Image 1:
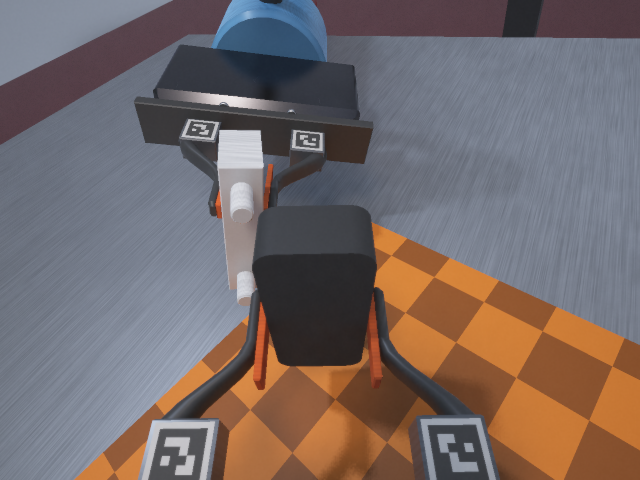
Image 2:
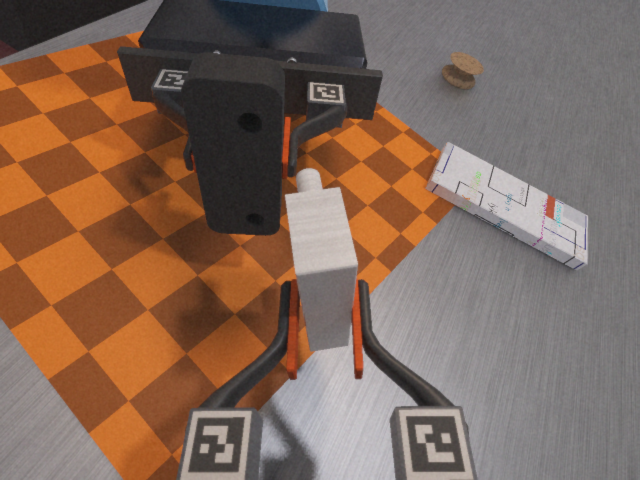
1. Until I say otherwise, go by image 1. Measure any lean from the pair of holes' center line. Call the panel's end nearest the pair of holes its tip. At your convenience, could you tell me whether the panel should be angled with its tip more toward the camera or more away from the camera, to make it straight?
Away
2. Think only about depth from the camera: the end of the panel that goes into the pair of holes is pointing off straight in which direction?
Toward the camera
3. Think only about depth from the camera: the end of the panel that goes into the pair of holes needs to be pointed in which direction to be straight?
Away from the camera
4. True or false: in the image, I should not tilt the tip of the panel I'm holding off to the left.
False
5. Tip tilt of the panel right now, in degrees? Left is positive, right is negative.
-8°
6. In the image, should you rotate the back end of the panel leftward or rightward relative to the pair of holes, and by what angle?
Rightward, 8°
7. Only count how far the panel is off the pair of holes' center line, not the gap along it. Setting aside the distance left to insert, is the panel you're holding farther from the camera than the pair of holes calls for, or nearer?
Farther
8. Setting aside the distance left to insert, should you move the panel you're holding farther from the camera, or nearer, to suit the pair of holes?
Nearer
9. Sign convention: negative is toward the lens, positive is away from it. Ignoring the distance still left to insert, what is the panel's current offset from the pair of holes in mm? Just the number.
9.9
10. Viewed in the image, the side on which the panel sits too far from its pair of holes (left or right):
Left
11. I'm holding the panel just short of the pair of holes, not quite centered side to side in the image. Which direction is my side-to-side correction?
Rightward.
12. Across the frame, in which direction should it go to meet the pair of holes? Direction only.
right
